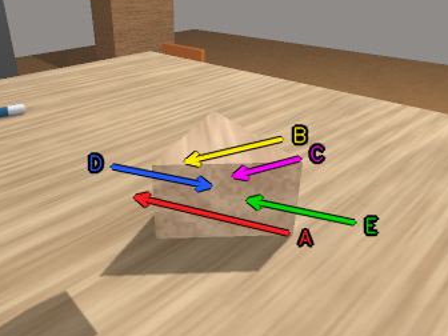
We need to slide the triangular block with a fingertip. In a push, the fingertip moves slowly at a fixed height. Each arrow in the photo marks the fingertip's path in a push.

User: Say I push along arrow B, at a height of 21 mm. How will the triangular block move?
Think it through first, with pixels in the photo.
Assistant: The push goes from (281, 139) to (187, 161).
In the photo, it goes mostly left.
The center of mass is at (220, 177). Projected to the push's height, it's at (220, 169).
The push's line passes above the center of mass.
Pushing left, above the center of mass, turns it counterclockwise.
Answer: It slides, and turns counterclockwise by about 40° (seen from above).
